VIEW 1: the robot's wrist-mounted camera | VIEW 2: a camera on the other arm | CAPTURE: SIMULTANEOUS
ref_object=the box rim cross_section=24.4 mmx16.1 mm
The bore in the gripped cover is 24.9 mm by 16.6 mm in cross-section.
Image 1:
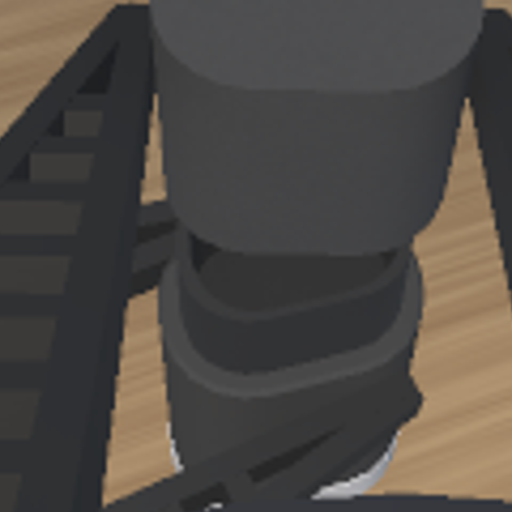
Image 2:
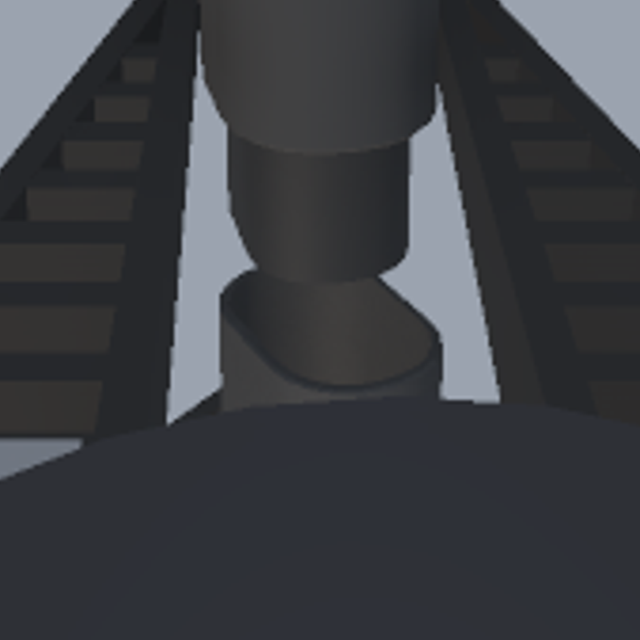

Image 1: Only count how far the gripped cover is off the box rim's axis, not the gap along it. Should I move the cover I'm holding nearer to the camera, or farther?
I should move it nearer.
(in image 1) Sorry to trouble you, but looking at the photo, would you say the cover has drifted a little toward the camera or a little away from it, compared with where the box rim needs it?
away
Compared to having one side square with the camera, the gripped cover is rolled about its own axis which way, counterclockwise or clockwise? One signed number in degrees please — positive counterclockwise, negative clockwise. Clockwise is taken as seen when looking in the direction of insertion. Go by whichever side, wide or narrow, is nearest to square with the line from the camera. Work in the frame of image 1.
4
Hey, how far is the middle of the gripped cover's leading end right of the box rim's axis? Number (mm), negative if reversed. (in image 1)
0.6
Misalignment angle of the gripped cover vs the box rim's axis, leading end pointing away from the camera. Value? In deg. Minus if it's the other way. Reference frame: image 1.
0
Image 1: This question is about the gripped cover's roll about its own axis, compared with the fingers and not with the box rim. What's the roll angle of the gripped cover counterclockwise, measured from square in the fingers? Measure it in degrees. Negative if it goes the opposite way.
0
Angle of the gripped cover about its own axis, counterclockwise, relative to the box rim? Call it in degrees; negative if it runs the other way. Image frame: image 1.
-15
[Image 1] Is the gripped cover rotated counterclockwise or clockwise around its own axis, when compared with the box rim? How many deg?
15 deg clockwise
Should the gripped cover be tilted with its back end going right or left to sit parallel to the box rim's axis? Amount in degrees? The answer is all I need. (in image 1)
0 deg
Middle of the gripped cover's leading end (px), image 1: [305, 165]
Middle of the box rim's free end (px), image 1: [294, 236]
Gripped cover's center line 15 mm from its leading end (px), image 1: [310, 87]
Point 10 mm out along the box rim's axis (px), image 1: [297, 192]
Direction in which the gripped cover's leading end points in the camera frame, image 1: [-0.04, 0.52, 0.85]
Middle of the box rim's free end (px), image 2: [315, 223]
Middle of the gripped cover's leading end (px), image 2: [327, 318]
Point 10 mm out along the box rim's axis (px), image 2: [315, 309]
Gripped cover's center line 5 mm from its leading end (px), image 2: [327, 359]
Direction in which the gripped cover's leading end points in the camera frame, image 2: [-0.01, -0.94, -0.35]
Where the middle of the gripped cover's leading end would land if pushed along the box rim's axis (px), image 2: [327, 216]
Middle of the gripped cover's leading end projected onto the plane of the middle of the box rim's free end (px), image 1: [301, 220]
